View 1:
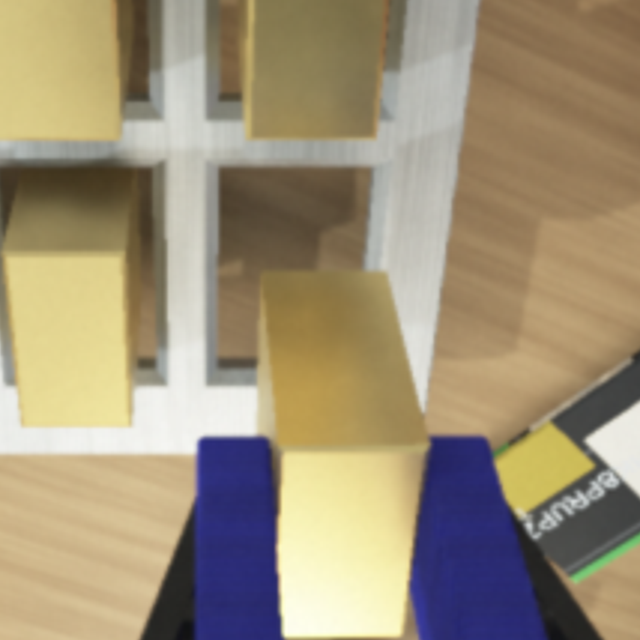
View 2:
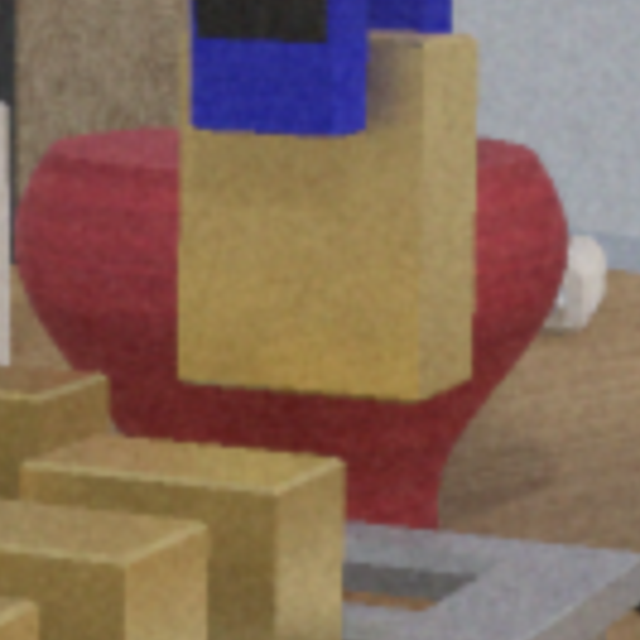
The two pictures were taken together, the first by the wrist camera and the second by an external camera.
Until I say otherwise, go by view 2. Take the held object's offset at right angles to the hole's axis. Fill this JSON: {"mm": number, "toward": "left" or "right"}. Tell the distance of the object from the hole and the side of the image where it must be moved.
{"mm": 2, "toward": "left"}
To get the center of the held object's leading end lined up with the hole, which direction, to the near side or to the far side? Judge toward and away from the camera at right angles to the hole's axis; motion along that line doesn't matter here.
near side
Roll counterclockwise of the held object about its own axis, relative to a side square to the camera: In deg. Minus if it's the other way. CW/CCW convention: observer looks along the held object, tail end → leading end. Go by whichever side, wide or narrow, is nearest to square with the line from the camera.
-23.5
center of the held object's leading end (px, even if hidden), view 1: (317, 360)
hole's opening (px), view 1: (292, 279)
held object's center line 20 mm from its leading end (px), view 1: (330, 446)
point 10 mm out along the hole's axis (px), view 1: (296, 314)
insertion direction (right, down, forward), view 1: [0.00, -0.62, 0.78]
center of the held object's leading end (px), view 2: (325, 382)
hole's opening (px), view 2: (308, 565)
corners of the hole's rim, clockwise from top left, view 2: (125, 571), (212, 529), (486, 560), (413, 605)
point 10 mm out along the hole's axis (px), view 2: (309, 480)
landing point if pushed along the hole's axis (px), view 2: (323, 562)
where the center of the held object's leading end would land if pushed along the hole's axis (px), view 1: (307, 285)
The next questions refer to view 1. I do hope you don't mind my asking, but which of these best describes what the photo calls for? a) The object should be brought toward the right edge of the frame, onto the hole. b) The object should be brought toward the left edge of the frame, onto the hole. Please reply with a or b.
b
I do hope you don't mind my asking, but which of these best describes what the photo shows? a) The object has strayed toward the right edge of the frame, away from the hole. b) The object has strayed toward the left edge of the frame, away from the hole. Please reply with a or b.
a
